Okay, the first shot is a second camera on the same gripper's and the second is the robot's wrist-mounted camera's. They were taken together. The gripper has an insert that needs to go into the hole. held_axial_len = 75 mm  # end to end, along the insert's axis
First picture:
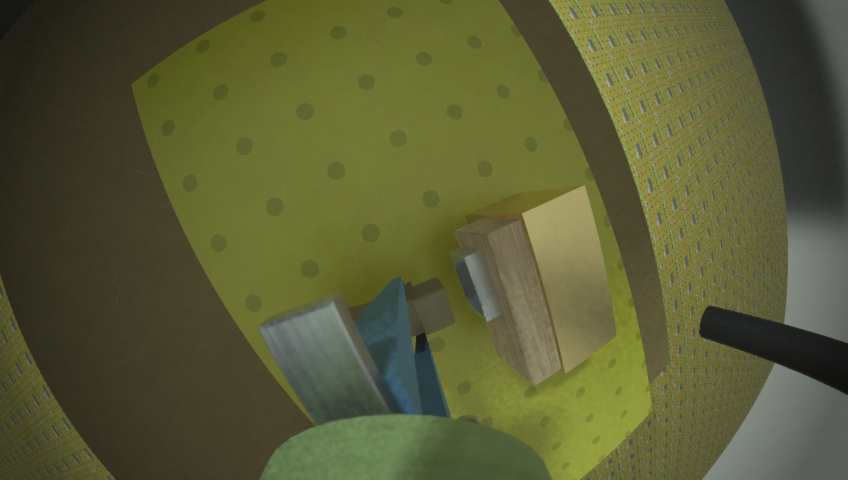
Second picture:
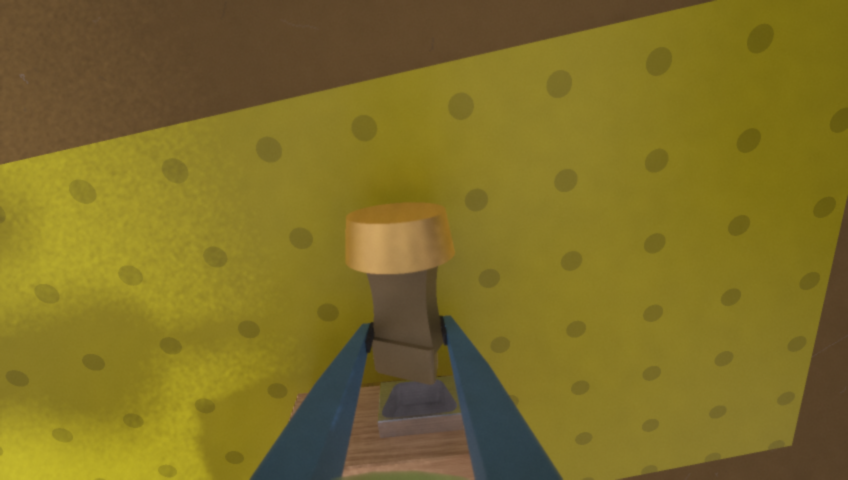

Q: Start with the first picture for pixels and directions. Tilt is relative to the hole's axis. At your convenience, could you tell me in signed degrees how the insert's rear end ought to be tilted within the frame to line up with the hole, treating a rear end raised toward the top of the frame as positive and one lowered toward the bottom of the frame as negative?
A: -2°
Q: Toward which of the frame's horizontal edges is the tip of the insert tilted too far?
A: Toward the bottom edge
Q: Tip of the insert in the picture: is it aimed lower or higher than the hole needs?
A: lower
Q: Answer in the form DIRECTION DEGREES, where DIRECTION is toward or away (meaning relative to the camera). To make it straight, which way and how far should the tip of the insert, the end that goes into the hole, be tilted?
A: away 5
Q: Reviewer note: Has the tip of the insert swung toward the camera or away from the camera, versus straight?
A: The tip has swung 5° toward the camera.
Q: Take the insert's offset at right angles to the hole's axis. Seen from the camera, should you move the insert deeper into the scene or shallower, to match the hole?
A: Shallower
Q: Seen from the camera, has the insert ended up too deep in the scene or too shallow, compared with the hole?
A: Too deep
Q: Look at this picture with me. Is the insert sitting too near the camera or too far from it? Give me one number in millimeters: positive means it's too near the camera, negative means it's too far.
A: -5.7 mm
